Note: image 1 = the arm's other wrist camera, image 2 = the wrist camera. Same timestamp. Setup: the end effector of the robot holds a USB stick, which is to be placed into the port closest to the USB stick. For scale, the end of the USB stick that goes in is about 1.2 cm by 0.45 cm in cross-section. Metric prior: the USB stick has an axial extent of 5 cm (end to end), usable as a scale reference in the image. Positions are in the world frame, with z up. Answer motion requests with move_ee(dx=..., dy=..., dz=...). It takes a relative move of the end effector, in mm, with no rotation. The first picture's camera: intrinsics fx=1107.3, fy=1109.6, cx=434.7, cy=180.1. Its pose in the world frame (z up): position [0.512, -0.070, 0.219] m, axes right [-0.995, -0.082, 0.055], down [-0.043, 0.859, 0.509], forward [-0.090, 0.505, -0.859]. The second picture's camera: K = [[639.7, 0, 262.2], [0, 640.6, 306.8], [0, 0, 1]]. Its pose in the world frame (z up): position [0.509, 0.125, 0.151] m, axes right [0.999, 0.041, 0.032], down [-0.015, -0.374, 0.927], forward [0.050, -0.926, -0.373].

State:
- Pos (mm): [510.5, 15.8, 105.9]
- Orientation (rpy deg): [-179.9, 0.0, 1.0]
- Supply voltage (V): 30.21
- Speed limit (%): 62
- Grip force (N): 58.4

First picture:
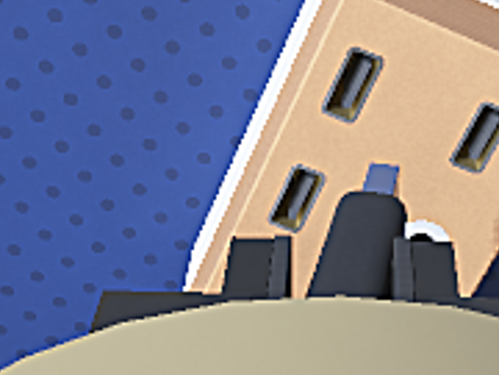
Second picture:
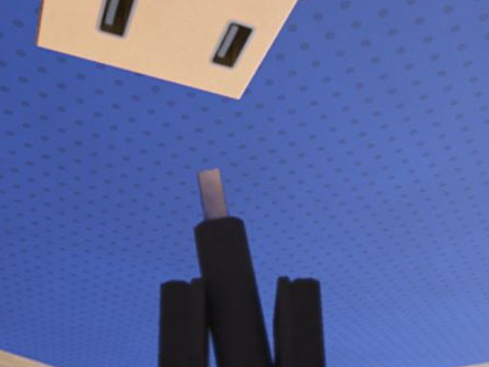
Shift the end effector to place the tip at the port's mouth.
move_ee(dx=4.9, dy=-0.4, dz=-36.7)
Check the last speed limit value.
62%
